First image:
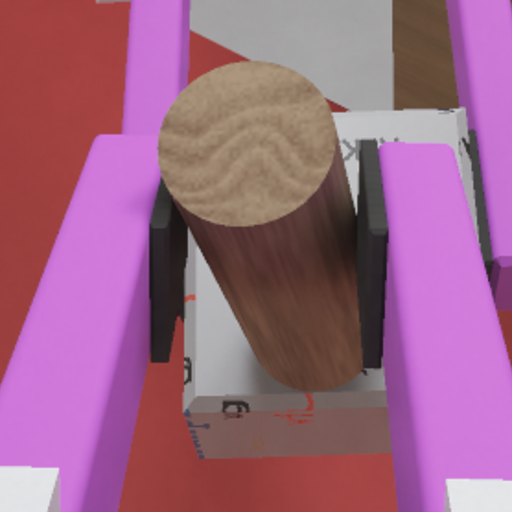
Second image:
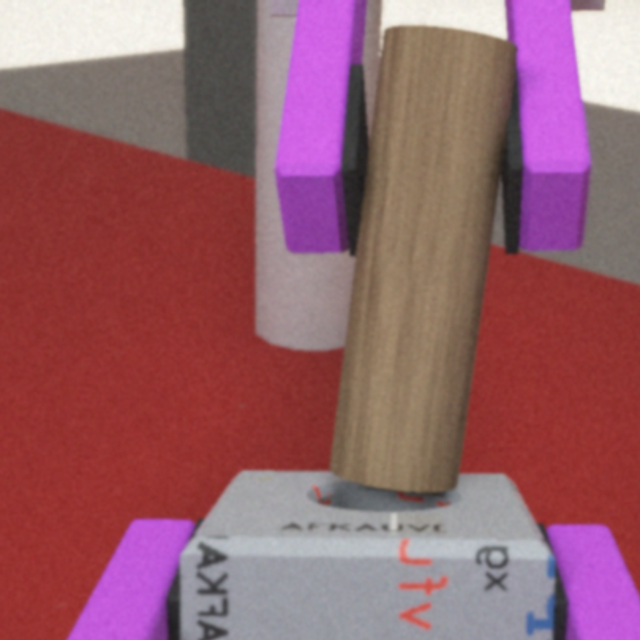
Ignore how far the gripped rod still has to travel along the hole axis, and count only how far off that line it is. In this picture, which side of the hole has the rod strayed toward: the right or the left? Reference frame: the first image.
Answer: It has strayed toward the left.

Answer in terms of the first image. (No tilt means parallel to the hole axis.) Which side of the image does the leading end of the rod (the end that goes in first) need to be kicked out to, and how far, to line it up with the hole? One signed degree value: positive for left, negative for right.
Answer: 6°

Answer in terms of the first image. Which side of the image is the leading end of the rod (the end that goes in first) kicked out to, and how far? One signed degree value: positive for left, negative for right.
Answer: -6°

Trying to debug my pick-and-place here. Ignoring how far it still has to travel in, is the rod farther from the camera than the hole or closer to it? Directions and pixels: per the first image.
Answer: Closer

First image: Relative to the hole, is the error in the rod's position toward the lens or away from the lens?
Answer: Toward the lens

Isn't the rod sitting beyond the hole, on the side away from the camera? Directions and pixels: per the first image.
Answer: No
